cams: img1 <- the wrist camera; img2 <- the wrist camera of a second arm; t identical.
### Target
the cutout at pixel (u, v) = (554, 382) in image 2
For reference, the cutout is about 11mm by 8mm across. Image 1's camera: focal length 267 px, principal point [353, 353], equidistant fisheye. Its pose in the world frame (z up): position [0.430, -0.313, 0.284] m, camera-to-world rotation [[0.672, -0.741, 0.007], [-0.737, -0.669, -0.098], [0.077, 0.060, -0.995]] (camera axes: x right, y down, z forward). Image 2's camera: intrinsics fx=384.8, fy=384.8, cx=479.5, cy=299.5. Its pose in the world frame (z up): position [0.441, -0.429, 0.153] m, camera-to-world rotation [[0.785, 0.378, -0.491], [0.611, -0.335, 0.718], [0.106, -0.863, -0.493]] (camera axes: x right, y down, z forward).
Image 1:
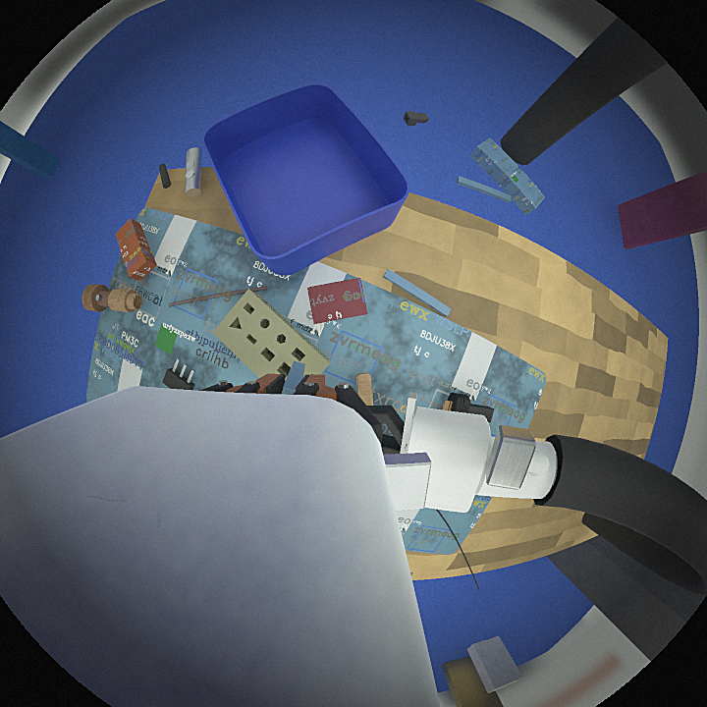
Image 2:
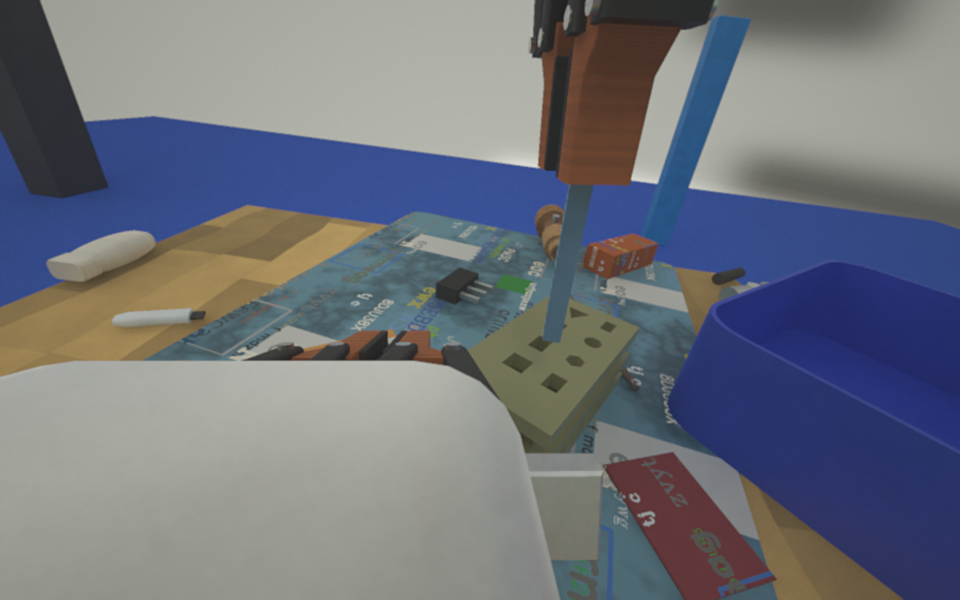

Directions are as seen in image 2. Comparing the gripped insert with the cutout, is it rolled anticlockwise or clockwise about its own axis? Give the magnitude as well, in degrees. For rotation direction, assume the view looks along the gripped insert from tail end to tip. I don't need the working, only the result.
26.4° anticlockwise
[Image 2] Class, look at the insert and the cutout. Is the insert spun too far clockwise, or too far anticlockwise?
anticlockwise
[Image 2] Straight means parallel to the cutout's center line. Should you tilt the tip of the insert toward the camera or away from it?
toward
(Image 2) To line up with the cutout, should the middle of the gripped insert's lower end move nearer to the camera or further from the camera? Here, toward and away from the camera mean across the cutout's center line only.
Further
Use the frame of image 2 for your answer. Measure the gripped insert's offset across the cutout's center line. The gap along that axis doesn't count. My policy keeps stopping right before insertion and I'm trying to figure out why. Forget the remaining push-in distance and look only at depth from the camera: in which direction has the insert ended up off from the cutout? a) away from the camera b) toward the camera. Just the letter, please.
b
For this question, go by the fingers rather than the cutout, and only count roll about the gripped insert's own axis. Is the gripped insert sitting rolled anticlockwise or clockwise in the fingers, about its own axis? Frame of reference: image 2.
Clockwise
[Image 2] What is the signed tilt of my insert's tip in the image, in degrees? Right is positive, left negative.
1.9°
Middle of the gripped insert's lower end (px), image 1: [298, 366]
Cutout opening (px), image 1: [298, 354]
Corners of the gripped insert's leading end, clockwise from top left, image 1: [293, 360], [305, 363], [303, 371], [291, 368]
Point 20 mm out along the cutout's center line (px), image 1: [295, 355]
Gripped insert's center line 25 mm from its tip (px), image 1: [296, 372]
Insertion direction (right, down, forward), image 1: [-0.08, -0.06, 1.00]
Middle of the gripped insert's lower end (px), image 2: [551, 334]
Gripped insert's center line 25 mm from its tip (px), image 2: [562, 280]
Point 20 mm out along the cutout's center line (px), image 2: [563, 346]
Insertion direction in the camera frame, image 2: [-0.11, 0.86, 0.49]
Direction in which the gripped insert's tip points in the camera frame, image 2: [-0.04, 0.82, 0.57]
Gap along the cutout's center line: 0.0282 m
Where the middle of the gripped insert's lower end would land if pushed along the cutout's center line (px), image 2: [538, 388]
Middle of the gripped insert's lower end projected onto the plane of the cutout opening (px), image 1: [302, 362]
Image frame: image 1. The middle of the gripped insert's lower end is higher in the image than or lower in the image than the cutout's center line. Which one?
Lower
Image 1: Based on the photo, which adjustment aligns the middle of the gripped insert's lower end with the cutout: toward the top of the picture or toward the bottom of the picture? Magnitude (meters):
0.0078 m up
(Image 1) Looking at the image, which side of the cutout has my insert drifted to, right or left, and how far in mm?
Right, 3.7 mm
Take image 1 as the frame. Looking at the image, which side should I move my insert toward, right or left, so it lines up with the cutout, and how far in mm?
Left, 3.7 mm
